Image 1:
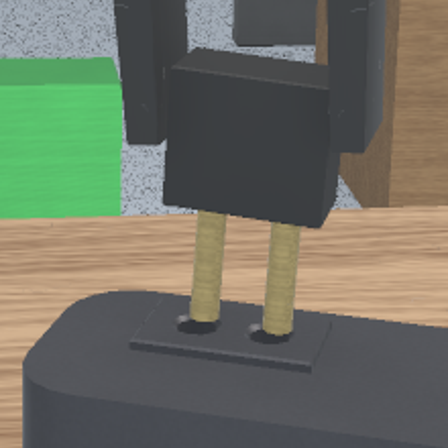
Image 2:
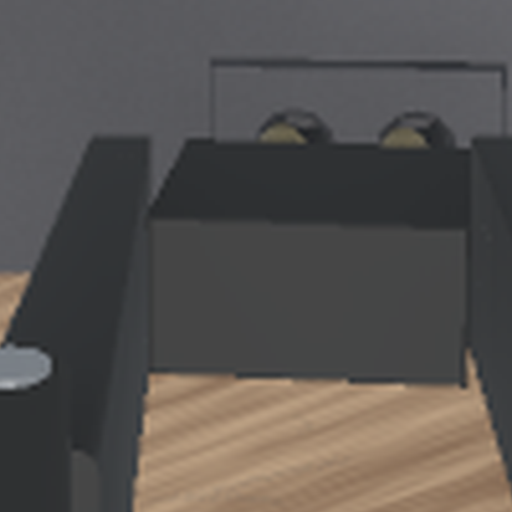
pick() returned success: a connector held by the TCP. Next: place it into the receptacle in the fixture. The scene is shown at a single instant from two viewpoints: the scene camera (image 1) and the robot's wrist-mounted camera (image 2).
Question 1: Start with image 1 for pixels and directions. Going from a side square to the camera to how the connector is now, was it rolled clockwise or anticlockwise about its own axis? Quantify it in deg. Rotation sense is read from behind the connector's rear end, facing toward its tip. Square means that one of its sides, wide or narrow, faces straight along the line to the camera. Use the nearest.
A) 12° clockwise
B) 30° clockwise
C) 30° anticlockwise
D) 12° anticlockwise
A
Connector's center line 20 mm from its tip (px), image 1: (250, 204)
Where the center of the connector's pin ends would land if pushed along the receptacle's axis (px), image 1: (240, 330)
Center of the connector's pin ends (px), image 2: (342, 150)
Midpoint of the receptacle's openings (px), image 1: (233, 328)
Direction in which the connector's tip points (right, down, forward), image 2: [0.11, -0.15, 0.98]
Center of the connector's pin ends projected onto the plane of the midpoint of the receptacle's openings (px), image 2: (343, 146)
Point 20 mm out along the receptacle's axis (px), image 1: (236, 211)
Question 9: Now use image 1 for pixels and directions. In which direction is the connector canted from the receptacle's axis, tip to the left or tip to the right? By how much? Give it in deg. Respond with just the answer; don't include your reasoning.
3° left
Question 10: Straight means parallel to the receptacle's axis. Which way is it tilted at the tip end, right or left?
left
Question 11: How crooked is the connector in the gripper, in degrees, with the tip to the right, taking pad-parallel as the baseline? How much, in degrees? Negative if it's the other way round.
-7
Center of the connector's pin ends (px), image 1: (240, 321)
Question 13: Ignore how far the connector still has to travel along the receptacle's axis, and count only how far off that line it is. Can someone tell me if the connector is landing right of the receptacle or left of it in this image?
It's landing right of it.
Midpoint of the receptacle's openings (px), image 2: (356, 150)
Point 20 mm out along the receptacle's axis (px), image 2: (353, 212)
